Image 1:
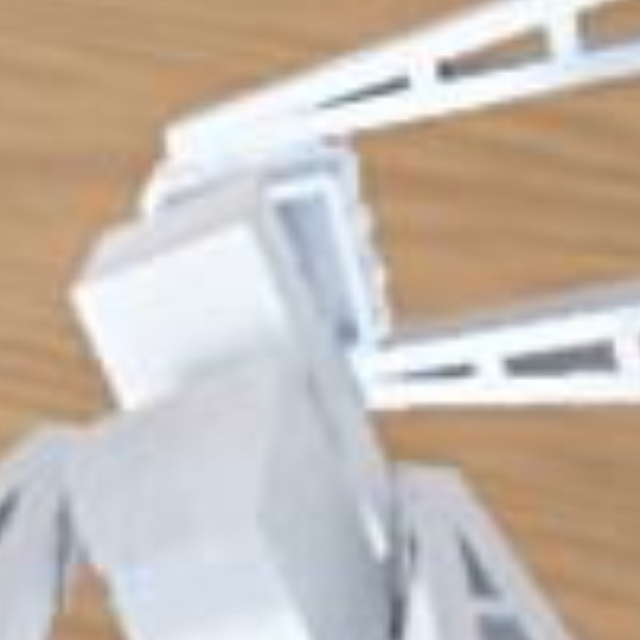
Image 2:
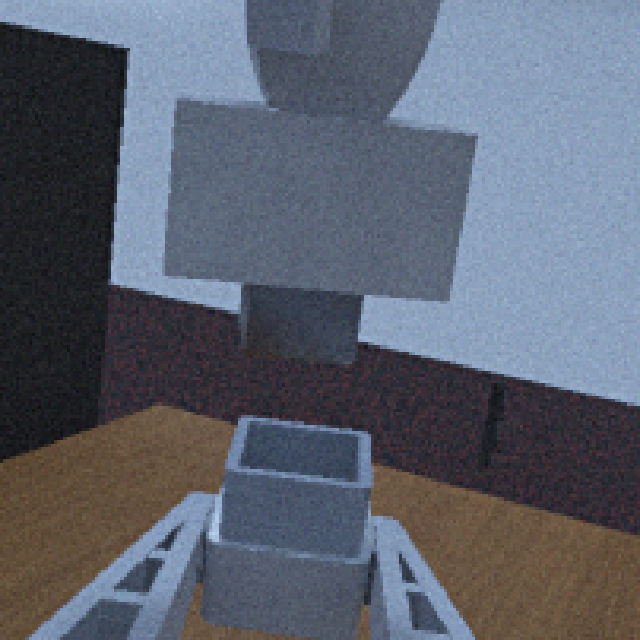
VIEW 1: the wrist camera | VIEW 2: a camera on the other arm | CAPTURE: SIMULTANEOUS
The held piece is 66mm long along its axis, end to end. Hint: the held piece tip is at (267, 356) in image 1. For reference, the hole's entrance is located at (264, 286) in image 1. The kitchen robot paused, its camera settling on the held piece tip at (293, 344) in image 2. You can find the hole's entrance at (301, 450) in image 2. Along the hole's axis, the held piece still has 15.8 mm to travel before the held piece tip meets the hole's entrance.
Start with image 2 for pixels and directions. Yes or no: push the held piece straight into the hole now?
No. Turn the held piece 10 degrees clockwise, as seen from its back end. Shift the held piece 3 mm to the right. Then push it straight in.
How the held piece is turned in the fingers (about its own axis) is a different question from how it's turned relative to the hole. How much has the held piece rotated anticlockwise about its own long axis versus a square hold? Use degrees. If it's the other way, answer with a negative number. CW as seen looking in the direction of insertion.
29
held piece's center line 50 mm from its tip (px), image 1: (237, 550)
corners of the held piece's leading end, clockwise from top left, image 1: (172, 318), (306, 264), (362, 394), (230, 446)
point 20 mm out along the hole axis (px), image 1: (260, 338)
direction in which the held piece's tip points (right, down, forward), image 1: [0.05, -0.23, 0.97]
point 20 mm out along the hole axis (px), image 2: (319, 318)
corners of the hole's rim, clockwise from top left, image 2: (250, 420), (359, 435), (359, 482), (237, 466)
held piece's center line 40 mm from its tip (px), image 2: (331, 42)
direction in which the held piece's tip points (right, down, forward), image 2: [-0.12, 0.93, 0.34]
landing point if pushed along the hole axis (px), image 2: (280, 446)
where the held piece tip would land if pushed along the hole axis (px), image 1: (271, 314)
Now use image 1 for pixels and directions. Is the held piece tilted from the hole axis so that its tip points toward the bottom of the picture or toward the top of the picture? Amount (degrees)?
0 degrees
